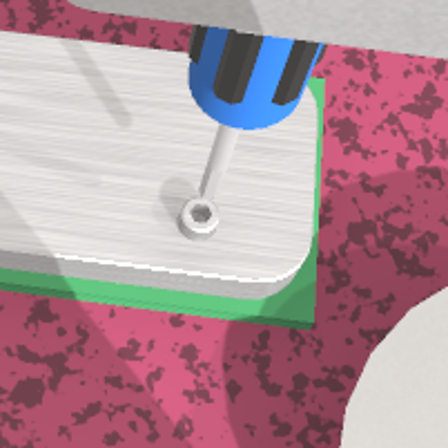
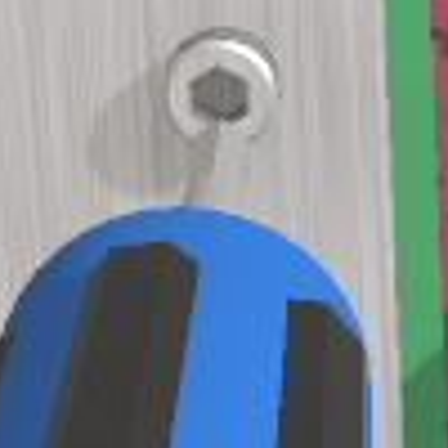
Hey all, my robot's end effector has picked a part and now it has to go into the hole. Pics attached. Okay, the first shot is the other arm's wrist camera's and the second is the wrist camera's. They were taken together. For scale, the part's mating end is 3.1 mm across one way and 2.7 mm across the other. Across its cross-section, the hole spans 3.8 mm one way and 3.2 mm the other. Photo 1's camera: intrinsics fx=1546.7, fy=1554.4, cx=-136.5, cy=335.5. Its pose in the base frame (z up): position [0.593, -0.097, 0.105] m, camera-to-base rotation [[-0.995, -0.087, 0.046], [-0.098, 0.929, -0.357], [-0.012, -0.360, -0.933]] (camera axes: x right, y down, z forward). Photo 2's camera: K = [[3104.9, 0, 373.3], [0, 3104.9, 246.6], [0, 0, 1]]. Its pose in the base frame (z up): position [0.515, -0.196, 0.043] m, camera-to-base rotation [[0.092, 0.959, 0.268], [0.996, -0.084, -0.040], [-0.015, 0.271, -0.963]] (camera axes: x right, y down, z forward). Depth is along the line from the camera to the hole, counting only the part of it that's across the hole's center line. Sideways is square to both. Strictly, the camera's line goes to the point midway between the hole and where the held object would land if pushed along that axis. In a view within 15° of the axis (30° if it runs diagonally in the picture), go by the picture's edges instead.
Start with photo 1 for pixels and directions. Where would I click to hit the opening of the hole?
(200, 213)
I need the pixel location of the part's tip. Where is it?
(208, 192)
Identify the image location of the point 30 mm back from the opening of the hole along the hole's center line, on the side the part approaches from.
(240, 123)
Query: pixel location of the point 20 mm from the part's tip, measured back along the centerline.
(228, 131)
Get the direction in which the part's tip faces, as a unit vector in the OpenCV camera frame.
[0.06, 0.35, 0.93]
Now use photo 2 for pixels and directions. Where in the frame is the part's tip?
(222, 145)
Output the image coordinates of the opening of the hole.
(219, 97)
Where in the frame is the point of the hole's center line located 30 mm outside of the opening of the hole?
(177, 244)
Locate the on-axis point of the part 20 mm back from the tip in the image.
(202, 268)
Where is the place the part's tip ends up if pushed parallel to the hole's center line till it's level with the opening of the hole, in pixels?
(232, 106)
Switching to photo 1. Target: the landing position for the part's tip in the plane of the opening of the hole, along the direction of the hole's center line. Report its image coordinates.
(197, 217)
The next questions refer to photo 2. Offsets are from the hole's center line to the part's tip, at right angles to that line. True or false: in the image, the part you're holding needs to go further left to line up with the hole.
True
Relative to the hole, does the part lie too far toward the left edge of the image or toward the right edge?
It lies too far toward the right edge.
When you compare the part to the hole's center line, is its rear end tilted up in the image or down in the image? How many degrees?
3° down
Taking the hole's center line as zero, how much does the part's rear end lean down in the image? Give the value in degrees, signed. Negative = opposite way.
3
